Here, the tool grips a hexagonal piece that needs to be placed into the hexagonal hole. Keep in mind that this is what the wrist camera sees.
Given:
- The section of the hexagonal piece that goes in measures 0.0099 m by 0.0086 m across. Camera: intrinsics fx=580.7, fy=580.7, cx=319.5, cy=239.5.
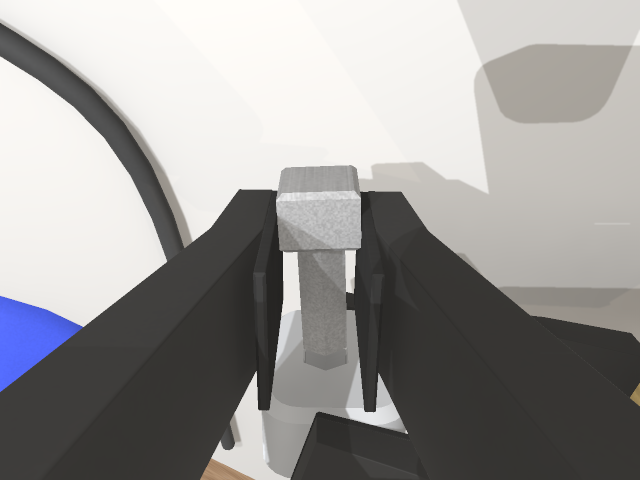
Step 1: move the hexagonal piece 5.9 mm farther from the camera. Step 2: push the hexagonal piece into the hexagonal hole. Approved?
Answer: No. Tilt the hexagonal piece's rear end 3° right and 4° farther from the camera, pivoting on its tip. Then make that move, and slide it straight in.
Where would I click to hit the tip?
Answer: (325, 340)
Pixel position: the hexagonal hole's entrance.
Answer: (325, 354)
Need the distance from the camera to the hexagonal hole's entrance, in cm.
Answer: 12.7 cm
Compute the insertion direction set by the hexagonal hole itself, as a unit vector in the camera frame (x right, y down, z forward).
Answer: [-0.01, 0.91, 0.41]
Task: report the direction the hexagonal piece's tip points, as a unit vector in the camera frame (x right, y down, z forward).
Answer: [0.04, 0.88, 0.46]
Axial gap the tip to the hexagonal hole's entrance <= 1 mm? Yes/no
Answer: no
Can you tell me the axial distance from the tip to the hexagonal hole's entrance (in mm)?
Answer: 7.7 mm
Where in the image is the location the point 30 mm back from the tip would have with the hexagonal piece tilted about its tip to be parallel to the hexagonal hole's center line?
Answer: (328, 199)
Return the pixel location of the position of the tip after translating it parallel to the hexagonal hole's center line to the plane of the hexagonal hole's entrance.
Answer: (324, 371)
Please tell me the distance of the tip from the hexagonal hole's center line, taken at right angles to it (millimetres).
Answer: 5.9 mm
